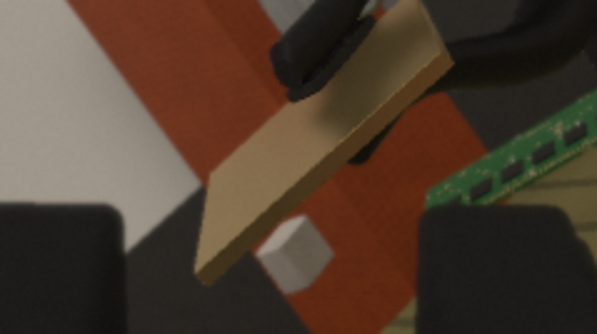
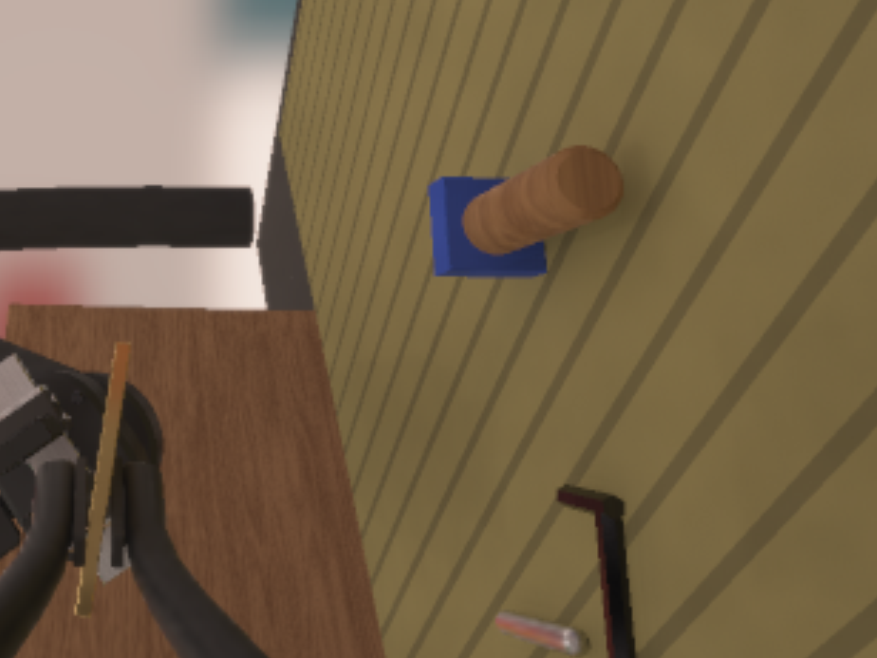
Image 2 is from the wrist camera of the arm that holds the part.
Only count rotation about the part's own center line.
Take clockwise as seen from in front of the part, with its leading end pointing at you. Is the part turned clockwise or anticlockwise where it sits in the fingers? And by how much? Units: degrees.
8.5° anticlockwise

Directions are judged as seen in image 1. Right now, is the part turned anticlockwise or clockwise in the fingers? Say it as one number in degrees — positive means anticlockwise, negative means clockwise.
8.5

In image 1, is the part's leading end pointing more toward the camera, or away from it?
Toward
